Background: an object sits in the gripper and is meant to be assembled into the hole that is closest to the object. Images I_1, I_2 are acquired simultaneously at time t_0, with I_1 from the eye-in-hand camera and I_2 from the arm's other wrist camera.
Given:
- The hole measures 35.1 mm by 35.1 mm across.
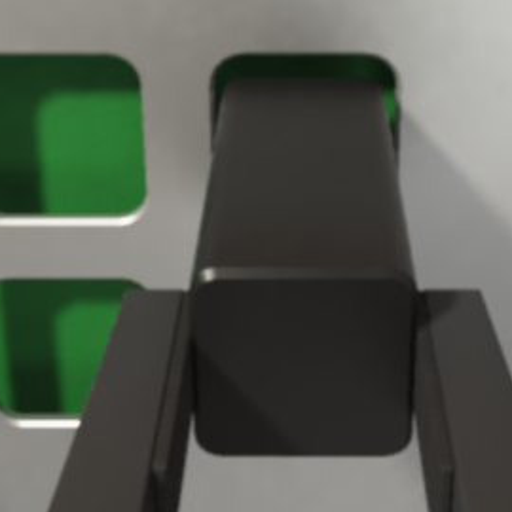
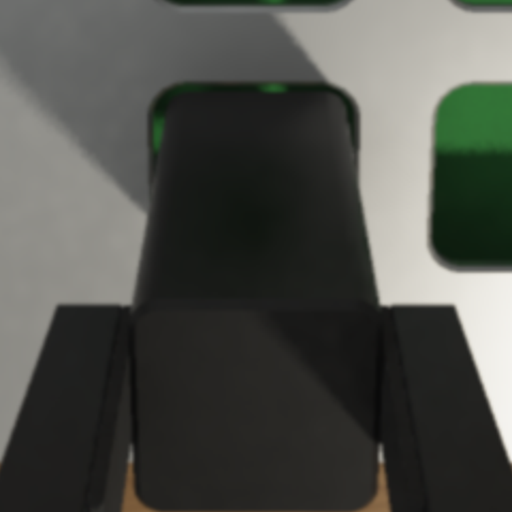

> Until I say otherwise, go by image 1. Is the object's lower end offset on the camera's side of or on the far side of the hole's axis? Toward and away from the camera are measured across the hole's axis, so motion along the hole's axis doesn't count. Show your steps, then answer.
Image 1: tip at (303, 148), hole at (305, 141)
Image 2: tip at (255, 172), hole at (253, 179)
Let g be the gap along the axis, d the offset away from image 1's camera, and s the offset to the right in image 1
s ≈ -0.4 mm
In image 1 it looks 1.5 mm out along the axis: 0.42 g + 0.91 d = 1.5
In image 2 it looks -1.4 mm out along the axis: 0.43 g - 0.9 d + 0.01 s = -1.4
Solving: g = 0.1 mm, d = 1.6 mm
Final answer: Far side
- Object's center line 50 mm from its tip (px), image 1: (303, 290)
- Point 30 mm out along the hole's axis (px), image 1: (305, 216)
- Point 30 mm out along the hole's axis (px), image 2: (253, 264)
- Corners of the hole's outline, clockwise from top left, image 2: (150, 85), (356, 85), (351, 269), (155, 269)
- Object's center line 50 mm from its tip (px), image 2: (255, 326)
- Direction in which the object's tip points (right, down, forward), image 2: [0.00, -0.31, 0.95]
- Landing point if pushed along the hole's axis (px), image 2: (255, 171)
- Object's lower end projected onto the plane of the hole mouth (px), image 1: (303, 148)
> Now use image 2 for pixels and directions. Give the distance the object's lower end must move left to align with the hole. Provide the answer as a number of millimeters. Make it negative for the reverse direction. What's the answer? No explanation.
0.4
